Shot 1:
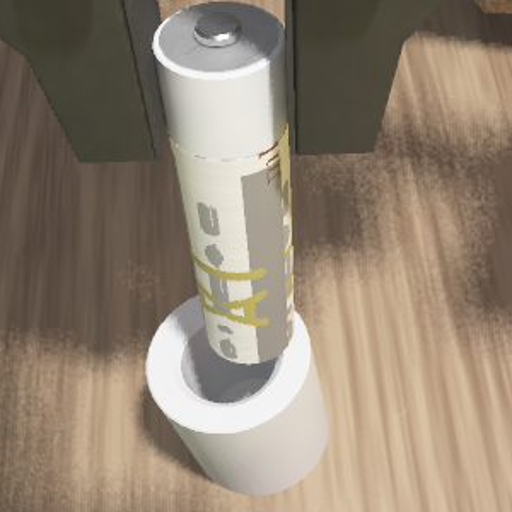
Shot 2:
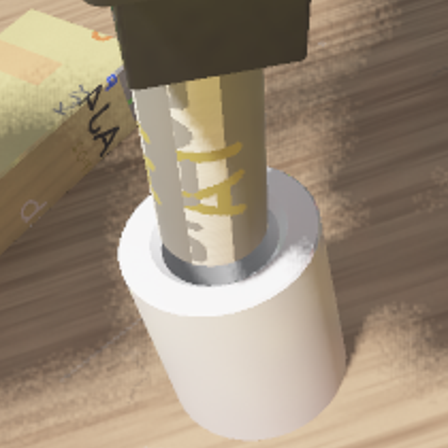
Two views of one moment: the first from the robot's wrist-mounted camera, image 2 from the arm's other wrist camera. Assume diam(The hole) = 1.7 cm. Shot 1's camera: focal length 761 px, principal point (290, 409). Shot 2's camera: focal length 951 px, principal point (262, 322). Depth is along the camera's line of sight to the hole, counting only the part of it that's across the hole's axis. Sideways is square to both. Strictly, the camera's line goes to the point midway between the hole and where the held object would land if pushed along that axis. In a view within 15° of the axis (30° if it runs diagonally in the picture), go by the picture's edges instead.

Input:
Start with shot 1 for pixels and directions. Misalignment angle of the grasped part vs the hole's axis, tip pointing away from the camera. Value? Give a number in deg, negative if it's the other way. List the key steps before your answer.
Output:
Tip at (250, 329)
50 mm back along its center line: (218, 35)
If it were straight, that would be at (159, 80)
The difference has a component of 27.1 px away from the camera
At about 6.58 px/mm, that's 27.1 / 6.58 = 4.1 mm
Its rear end leans asin(4.1 / 50) = 5° that way, so its tip points towards the camera
Answer: -5
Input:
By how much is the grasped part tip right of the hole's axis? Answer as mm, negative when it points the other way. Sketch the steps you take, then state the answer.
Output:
Tip at (250, 329), hole at (226, 355)
Gap along the axis ≈ 7.6 mm
Pushed straight in, it lands at (258, 352)
Its miss has a component of 30.9 px right
Scale that way ≈ 5.84 px/mm
Offset = 30.9 / 5.84 = 5.3 mm
Answer: 5.3
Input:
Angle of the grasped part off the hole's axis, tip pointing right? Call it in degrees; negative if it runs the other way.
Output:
-9
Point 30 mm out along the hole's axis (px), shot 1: (179, 249)
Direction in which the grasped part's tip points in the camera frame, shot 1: [0.02, 0.54, 0.84]
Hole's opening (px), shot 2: (218, 233)
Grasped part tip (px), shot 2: (213, 223)
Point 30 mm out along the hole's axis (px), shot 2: (162, 57)
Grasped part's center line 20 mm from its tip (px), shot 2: (201, 111)
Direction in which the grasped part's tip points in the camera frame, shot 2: [0.02, 0.54, 0.84]
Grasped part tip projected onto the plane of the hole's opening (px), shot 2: (225, 261)
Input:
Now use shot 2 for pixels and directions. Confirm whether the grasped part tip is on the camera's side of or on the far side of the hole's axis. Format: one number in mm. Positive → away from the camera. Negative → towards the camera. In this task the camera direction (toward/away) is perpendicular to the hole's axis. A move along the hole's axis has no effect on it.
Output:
-5.6
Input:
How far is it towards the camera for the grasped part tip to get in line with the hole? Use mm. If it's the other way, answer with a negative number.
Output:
-5.6
